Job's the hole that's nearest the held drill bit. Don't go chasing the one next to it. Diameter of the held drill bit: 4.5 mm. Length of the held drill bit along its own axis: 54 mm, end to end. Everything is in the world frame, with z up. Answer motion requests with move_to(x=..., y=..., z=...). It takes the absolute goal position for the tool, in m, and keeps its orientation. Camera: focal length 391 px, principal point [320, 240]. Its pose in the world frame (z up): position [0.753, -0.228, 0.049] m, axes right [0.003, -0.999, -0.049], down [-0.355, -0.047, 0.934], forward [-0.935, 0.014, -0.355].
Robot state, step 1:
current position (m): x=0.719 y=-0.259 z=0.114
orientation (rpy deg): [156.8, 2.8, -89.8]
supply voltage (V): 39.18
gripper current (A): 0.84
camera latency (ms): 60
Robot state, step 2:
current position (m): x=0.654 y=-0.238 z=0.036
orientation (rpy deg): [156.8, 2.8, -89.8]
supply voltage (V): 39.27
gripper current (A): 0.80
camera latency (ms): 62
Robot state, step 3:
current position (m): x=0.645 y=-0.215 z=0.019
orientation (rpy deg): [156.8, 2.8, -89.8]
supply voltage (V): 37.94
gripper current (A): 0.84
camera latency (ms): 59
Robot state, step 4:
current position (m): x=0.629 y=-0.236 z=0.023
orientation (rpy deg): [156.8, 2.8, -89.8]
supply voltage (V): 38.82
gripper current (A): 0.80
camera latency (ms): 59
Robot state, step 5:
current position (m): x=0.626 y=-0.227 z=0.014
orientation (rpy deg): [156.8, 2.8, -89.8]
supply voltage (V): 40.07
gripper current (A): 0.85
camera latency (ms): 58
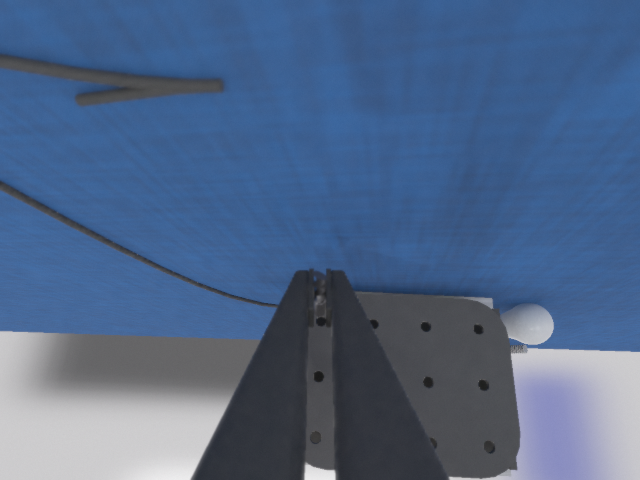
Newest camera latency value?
58 ms

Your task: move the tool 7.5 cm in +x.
move_to(x=0.701, y=-0.227, z=0.014)

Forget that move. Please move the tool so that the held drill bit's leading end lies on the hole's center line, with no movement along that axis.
move_to(x=0.626, y=-0.228, z=0.014)
